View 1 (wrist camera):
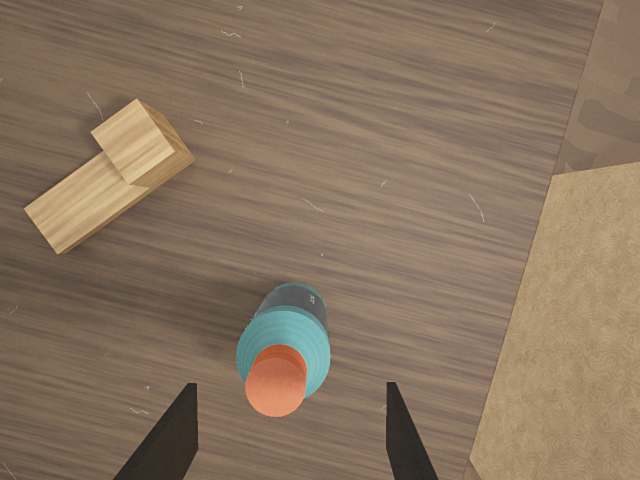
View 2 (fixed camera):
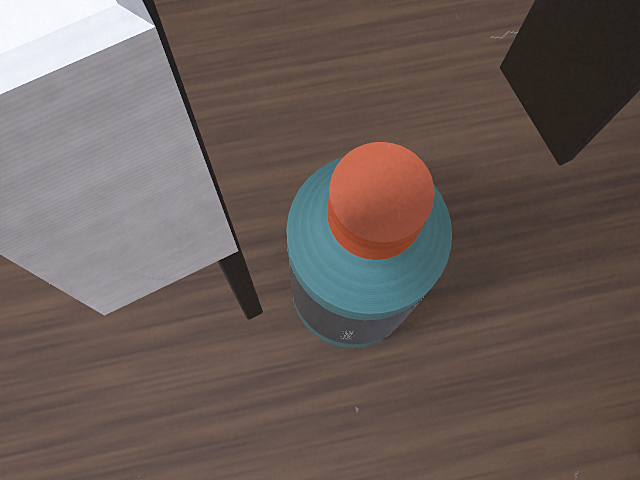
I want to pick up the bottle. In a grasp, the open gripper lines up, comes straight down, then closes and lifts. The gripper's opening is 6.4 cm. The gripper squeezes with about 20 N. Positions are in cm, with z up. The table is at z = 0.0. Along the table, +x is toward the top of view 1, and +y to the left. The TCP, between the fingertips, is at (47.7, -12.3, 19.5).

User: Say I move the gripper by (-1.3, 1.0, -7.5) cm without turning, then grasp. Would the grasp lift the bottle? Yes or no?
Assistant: Yes
